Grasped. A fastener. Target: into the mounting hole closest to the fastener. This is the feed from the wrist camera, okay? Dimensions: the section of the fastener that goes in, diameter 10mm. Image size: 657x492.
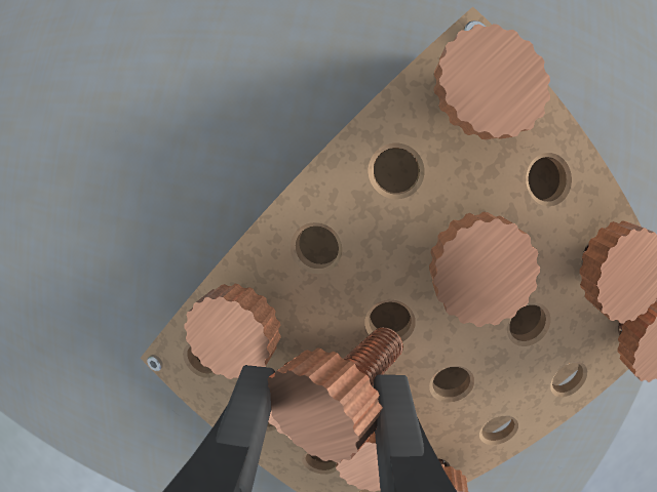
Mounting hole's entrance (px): (390, 323)
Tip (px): (387, 342)
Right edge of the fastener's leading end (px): (403, 346)
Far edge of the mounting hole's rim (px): (389, 341)
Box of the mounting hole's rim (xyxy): [368, 303, 411, 341]
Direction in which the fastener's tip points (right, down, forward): [0.58, -0.26, 0.77]
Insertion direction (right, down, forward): [0.18, -0.24, 0.95]
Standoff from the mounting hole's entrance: 0.0021 m
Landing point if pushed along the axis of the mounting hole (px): (387, 338)
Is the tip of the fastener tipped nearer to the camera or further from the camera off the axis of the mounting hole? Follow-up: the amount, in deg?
3° nearer
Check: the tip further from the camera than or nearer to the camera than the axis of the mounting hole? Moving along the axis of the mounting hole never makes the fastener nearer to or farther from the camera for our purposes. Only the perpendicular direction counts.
Further
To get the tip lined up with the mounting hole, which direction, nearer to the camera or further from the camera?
Nearer
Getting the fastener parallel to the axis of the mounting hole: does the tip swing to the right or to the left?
Left
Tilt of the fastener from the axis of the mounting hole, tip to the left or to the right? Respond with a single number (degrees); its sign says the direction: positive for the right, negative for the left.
+26
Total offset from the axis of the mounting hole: 0.0049 m
